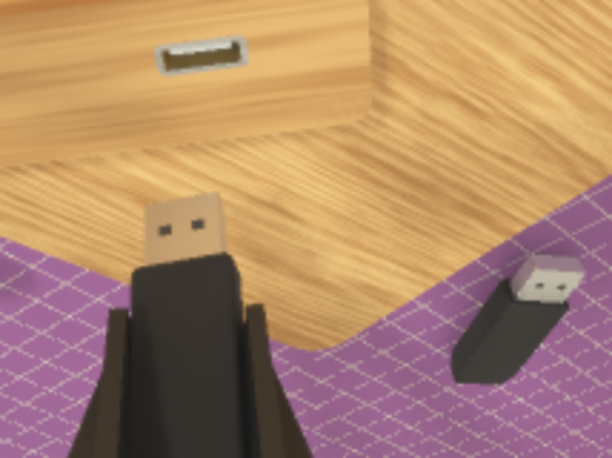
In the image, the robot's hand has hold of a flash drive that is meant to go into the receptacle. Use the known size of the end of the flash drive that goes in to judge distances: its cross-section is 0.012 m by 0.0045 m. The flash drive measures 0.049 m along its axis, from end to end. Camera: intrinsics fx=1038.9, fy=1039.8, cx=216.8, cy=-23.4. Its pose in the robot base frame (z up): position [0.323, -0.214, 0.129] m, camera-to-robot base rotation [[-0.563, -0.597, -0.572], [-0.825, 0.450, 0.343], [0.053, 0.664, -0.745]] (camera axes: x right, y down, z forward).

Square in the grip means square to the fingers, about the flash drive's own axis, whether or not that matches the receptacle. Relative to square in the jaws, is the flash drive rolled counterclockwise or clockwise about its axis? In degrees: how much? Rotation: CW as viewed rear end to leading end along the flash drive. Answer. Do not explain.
Counterclockwise, 14.9°
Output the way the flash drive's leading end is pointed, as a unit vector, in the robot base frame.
[-0.01, -0.01, -1.00]
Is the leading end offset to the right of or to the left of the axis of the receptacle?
Left
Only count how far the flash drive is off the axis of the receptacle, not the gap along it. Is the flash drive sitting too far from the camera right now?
Yes
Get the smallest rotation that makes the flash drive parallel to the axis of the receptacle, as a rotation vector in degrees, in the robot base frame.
[1, 0, 0]
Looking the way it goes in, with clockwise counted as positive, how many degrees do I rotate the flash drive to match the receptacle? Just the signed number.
+6.9
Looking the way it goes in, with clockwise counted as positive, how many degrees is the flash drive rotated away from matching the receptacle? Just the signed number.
-6.9
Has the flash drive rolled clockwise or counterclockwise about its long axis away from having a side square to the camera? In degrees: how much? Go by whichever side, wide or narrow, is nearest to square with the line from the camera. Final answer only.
Counterclockwise, 14.9°
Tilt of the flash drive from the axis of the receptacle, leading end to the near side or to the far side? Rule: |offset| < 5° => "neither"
neither
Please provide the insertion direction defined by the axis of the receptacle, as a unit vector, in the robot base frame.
[0.00, 0.00, -1.00]
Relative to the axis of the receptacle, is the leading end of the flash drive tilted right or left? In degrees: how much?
Right, 0.9°
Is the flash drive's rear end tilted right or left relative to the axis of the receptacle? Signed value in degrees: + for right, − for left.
-0.9
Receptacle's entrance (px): (201, 55)
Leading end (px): (185, 205)
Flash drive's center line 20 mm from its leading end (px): (186, 320)
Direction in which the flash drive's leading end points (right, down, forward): [-0.04, -0.67, 0.74]
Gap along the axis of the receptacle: 15 mm
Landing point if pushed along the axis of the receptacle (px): (182, 132)
